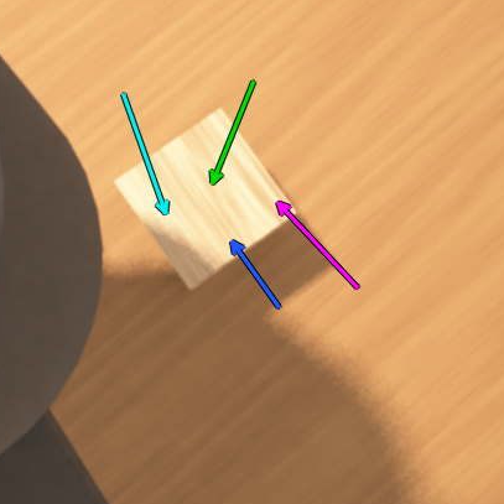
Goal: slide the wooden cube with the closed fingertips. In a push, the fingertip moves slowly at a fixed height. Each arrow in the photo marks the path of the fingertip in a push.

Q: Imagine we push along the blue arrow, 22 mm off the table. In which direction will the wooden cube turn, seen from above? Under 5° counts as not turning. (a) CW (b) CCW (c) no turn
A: c
